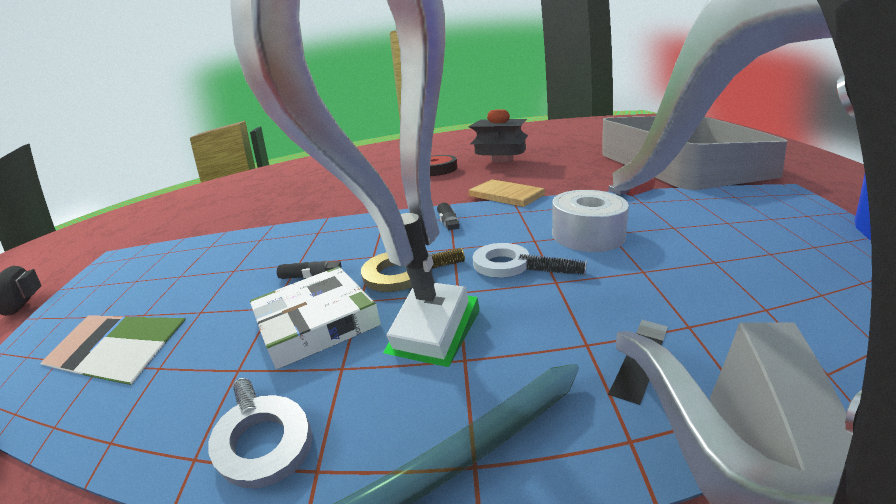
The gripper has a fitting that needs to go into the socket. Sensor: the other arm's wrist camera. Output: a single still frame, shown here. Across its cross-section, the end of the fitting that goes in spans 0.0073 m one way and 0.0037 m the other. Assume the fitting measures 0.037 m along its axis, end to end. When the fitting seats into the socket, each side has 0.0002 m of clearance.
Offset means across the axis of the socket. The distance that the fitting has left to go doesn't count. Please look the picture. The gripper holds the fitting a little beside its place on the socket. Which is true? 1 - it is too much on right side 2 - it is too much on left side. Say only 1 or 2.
2
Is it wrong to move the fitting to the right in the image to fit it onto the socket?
No
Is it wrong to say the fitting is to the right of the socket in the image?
Yes
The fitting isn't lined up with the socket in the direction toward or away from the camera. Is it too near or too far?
Too far
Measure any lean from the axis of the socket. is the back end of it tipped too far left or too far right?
right
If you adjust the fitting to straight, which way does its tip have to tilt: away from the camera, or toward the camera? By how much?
Away from the camera, 3 degrees
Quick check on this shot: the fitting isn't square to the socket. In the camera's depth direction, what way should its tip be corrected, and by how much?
Away from the camera, 3°
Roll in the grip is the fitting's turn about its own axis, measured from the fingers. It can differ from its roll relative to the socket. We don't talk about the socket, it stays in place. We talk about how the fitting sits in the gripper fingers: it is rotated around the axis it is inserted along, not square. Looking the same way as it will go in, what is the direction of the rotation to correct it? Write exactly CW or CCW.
CW
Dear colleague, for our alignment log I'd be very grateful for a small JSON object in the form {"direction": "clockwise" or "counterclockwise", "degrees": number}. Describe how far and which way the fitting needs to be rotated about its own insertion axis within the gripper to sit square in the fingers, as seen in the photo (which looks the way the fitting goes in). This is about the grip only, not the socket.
{"direction": "clockwise", "degrees": 19}
